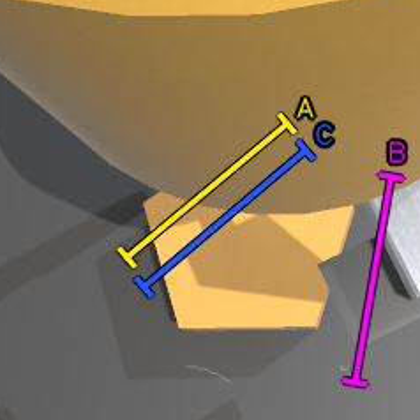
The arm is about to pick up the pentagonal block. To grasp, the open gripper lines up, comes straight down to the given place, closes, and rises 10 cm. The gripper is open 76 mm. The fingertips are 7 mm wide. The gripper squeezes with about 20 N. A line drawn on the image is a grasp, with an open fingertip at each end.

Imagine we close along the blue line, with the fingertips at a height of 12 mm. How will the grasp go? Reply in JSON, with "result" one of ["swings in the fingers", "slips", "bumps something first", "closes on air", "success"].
{"result": "success"}
